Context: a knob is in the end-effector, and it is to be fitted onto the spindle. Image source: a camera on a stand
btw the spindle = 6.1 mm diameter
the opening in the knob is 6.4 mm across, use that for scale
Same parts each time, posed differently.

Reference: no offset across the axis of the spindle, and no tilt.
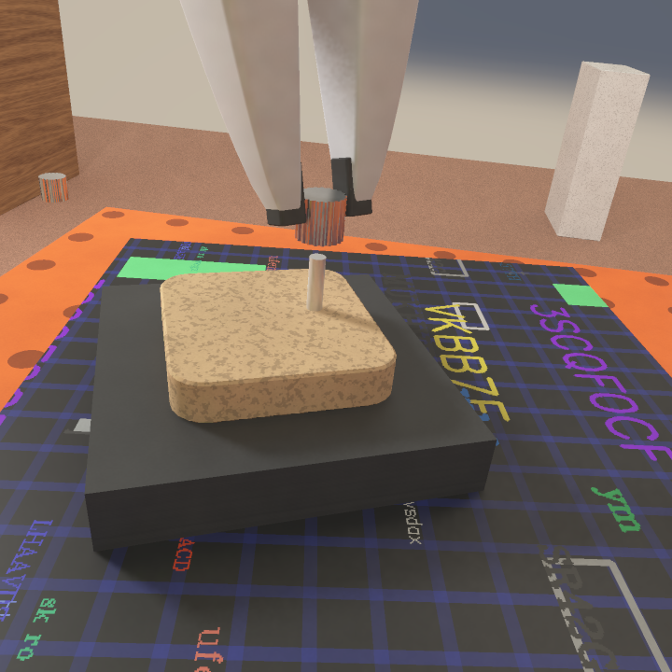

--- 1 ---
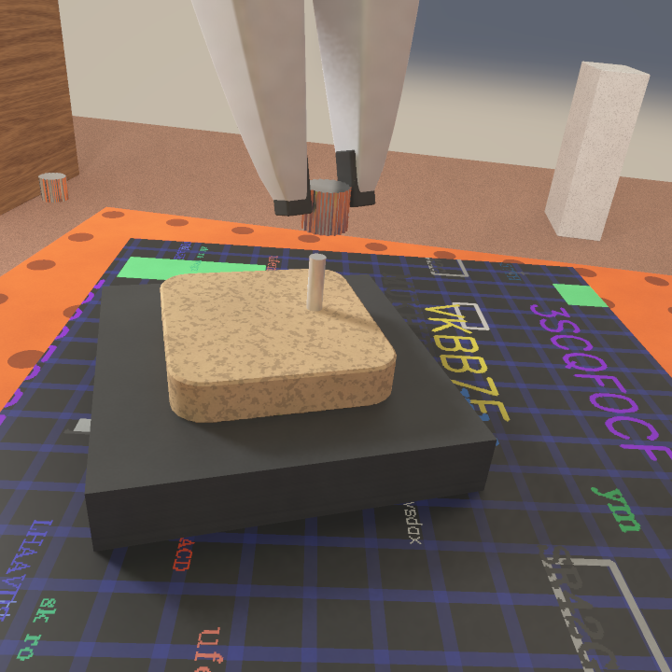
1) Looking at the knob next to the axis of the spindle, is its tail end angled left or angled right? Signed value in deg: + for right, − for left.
0
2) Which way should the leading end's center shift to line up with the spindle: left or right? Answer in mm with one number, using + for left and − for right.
1.7
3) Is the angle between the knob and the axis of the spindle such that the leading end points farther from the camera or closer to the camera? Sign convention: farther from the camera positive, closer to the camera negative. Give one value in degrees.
0
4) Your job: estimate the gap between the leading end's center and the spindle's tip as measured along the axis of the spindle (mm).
7.7 mm

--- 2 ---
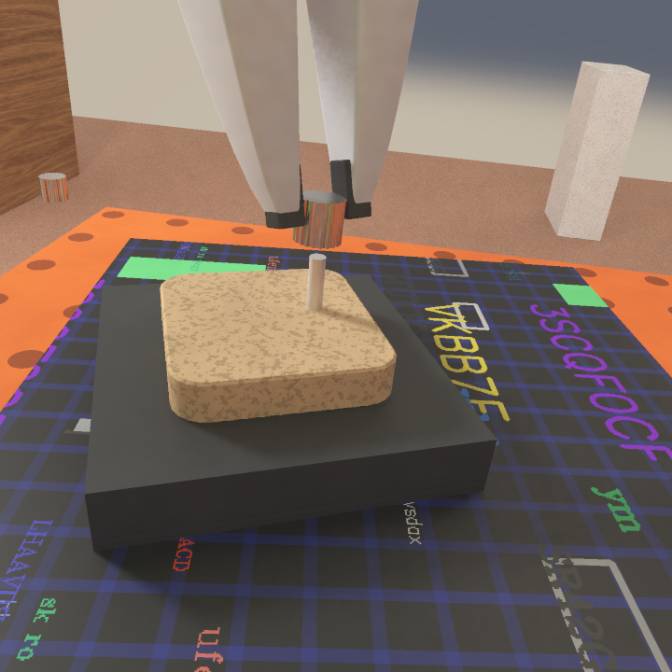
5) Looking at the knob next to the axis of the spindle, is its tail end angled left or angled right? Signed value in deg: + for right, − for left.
2
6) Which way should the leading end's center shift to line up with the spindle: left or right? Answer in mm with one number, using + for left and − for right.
-0.7
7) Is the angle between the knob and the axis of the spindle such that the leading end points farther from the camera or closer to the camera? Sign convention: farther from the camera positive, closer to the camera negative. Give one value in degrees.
-3
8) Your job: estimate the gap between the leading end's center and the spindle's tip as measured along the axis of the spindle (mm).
7.0 mm

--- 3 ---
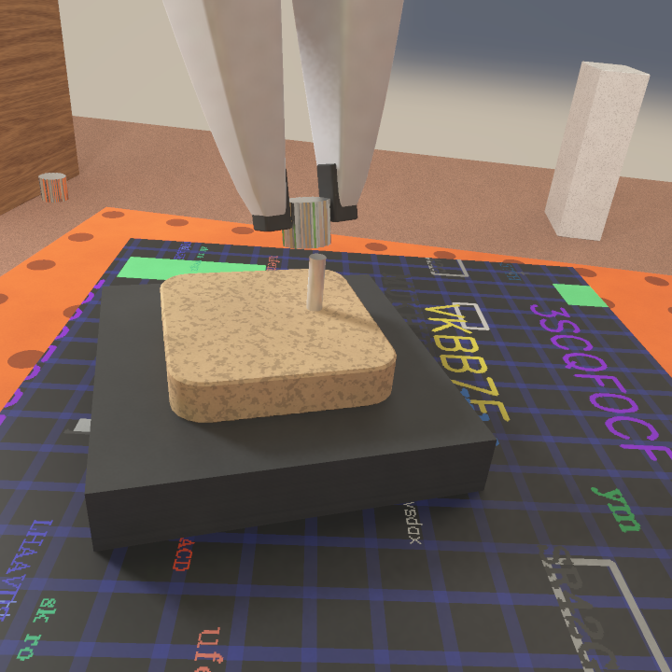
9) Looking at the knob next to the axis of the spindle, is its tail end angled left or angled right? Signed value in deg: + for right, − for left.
-6
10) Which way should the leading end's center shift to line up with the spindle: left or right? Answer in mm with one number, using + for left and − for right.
-4.2
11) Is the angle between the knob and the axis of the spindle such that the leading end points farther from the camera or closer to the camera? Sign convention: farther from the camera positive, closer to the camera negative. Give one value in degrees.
-10
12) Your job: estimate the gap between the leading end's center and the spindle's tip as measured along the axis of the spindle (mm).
4.4 mm

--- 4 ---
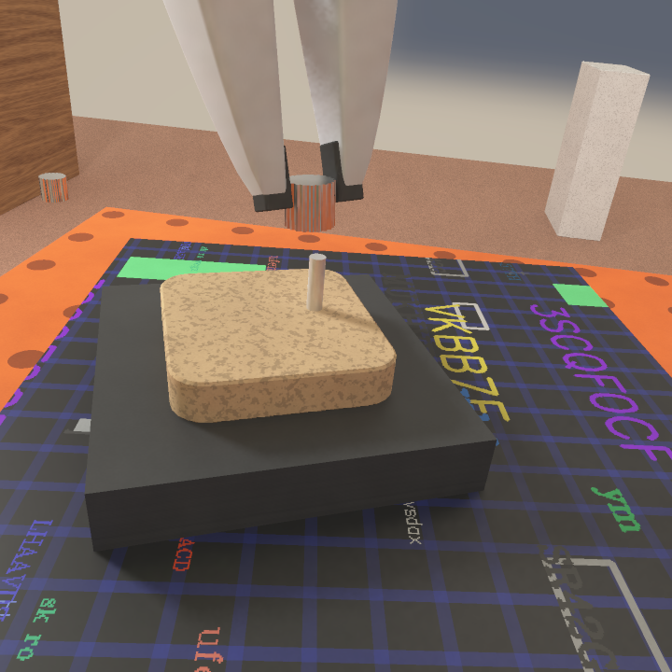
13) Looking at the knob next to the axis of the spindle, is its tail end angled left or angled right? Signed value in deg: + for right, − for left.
-3
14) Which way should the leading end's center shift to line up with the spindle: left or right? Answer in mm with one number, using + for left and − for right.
-3.6
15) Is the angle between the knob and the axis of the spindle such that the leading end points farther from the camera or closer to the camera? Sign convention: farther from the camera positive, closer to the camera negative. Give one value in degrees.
-3
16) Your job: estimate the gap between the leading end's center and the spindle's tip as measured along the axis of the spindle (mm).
12.7 mm

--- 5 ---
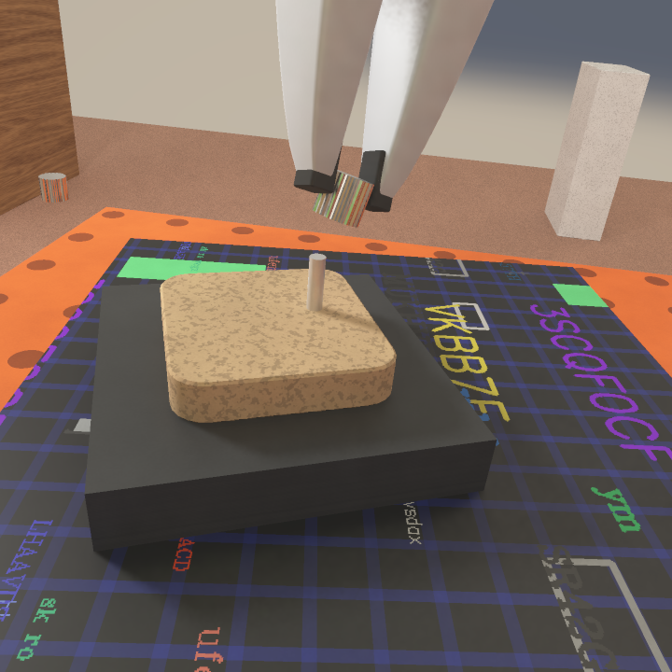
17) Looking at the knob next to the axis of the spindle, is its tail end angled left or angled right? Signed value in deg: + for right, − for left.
16
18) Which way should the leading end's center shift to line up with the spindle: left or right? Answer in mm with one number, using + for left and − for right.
5.3
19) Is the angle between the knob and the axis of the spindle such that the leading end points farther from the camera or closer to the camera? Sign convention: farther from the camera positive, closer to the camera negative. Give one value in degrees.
-12
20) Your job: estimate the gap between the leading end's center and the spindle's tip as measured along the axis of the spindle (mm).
13.9 mm

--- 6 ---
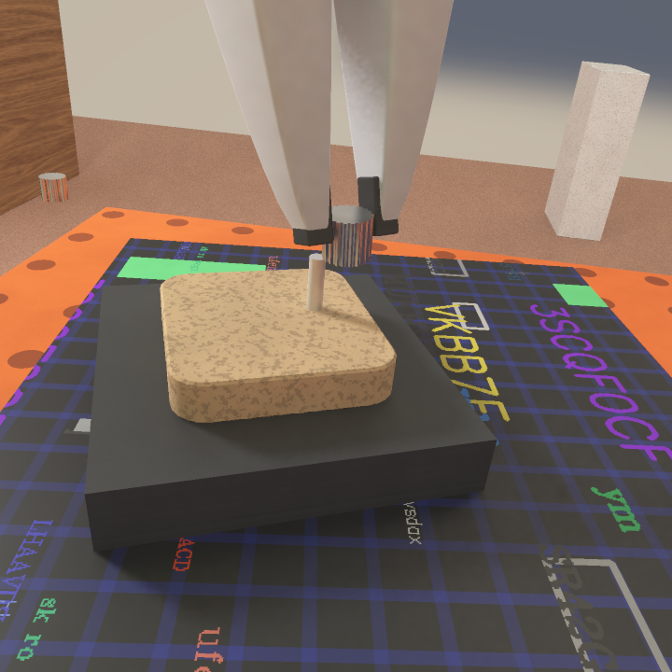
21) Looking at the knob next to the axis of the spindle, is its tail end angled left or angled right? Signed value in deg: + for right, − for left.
-3
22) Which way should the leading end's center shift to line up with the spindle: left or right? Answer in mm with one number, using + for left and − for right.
10.3
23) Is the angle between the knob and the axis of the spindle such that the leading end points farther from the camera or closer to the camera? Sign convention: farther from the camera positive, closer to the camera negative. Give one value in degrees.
3
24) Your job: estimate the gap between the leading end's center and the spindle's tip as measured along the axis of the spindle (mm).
3.2 mm

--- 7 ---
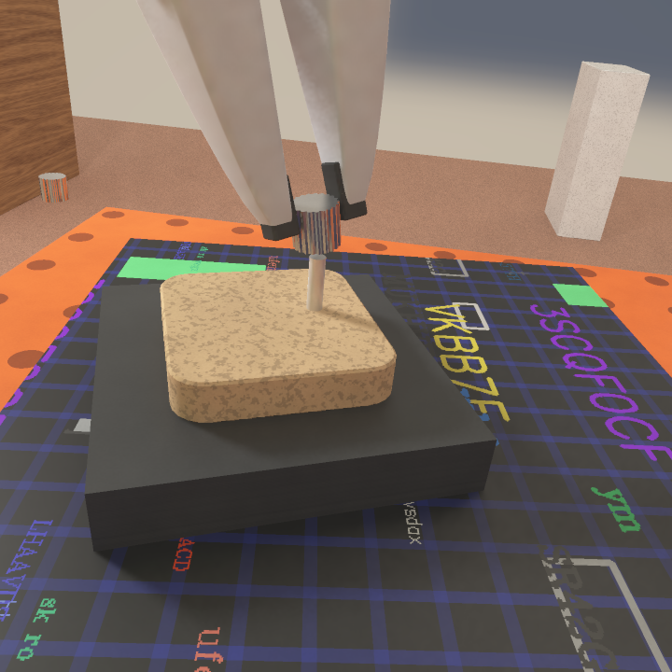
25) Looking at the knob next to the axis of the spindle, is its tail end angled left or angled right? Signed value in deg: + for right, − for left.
-7
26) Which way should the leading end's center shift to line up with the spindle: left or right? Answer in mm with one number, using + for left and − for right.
-0.6
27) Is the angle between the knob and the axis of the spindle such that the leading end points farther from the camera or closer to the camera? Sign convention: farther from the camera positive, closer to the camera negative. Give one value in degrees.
5
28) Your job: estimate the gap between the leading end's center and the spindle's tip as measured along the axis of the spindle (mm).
4.5 mm
